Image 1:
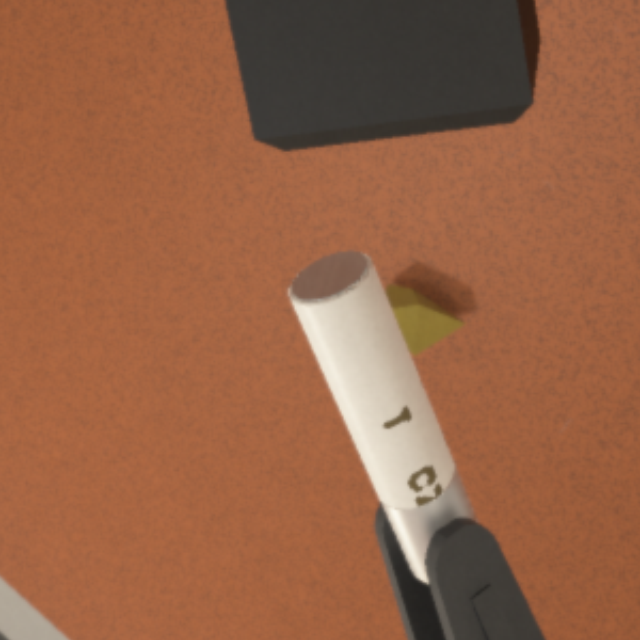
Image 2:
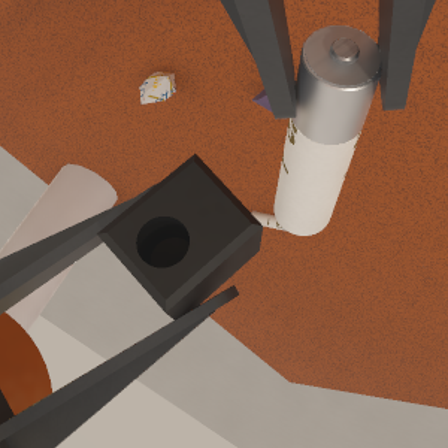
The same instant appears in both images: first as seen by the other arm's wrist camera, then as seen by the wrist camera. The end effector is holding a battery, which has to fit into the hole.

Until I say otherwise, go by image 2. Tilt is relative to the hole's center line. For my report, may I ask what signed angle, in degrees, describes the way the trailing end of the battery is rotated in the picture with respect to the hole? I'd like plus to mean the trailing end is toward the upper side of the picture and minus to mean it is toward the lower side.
+12°

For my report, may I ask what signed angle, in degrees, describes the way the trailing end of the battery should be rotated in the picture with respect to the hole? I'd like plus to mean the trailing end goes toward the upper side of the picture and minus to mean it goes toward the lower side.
-12°

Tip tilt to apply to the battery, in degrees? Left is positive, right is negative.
-2°

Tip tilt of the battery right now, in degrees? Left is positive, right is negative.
+2°

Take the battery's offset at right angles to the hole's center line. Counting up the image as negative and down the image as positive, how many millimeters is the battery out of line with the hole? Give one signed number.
-1.9 mm

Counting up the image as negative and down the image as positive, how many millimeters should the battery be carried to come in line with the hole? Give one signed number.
+1.9 mm

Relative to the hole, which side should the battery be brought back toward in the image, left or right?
Left

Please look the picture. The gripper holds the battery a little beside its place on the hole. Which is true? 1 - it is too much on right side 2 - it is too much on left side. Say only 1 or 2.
1

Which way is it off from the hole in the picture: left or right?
Right
